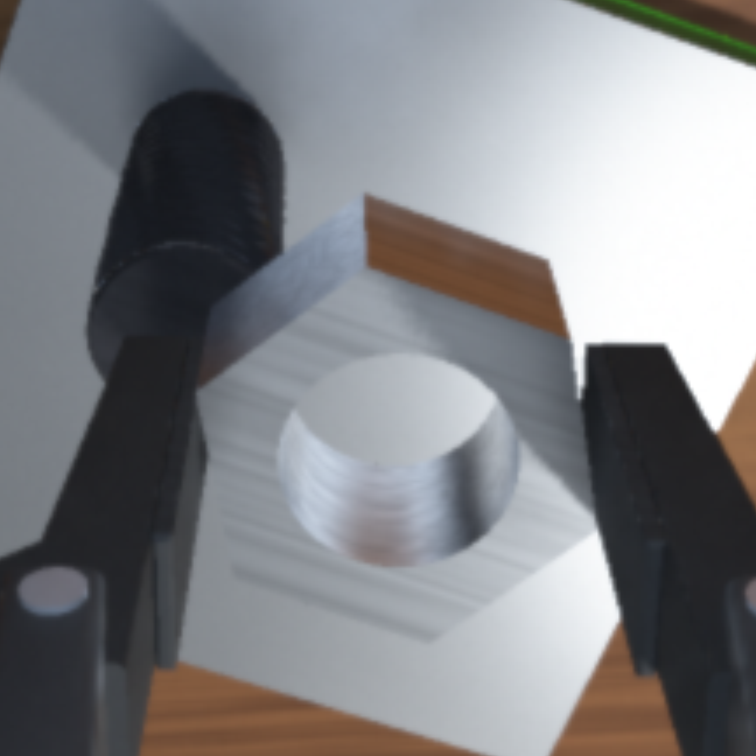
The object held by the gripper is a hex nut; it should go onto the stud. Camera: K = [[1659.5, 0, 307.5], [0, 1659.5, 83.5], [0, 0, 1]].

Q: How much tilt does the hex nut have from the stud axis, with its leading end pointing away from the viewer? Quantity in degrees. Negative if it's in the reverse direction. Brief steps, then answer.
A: Leading end at (393, 370)
10 mm back along its center line: (396, 422)
If it were straight, that would be at (399, 423)
The difference has a component of 1.6 px toward the viewer
At about 9.83 px/mm, that's 1.6 / 9.83 = 0.2 mm
Its rear end leans asin(0.2 / 10) = 1° that way, so its leading end points away from the viewer
Answer: 1

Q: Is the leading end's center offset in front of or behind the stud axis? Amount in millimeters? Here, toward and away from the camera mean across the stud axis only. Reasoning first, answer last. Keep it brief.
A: Leading end at (393, 370), stud at (182, 336)
Gap along the axis ≈ 5.9 mm
Pushed straight on, it lands at (389, 341)
Its miss has a component of 3.7 px away from the viewer
Scale that way ≈ 9.1 px/mm
Offset = 3.7 / 9.1 = 0.4 mm
Answer: behind, 0.4 mm

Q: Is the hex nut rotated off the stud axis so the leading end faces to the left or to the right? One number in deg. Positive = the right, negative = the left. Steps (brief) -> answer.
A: Leading end at (393, 370)
10 mm back along its center line: (396, 422)
If it were straight, that would be at (399, 423)
The difference has a component of 3.3 px to the left
At about 11.13 px/mm, that's 3.3 / 11.13 = 0.3 mm
Its rear end leans asin(0.3 / 10) = 2° that way, so its leading end points to the right
Answer: 2

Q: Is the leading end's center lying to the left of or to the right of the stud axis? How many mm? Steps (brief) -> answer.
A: Leading end at (393, 370), stud at (182, 336)
Gap along the axis ≈ 5.9 mm
Pushed straight on, it lands at (389, 341)
Its miss has a component of 206.9 px to the right
Scale that way ≈ 10.12 px/mm
Offset = 206.9 / 10.12 = 20.4 mm
Answer: right, 20.4 mm
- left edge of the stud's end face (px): (91, 336)
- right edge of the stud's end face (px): (274, 336)
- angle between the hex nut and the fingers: 0°
